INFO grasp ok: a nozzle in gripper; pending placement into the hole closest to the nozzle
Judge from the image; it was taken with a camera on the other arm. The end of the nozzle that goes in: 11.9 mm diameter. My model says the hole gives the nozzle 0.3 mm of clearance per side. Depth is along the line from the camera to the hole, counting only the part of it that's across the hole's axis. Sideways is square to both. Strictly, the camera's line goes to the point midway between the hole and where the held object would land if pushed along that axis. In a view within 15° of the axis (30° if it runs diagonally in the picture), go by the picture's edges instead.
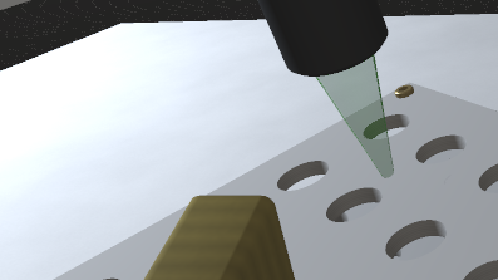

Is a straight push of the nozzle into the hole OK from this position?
No. Swing the nozzle's rear end 5.0° farther from the camera, pivoting on its tip. Shift the nozzle 0.9 mm right and 1.2 mm closer to the camera. Then guide it straight in.
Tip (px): (388,174)
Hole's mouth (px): (416,239)
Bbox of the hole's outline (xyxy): [385, 220, 446, 260]
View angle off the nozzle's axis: 56.8°
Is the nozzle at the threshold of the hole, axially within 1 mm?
No
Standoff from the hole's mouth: 15.5 mm
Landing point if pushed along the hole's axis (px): (410,238)
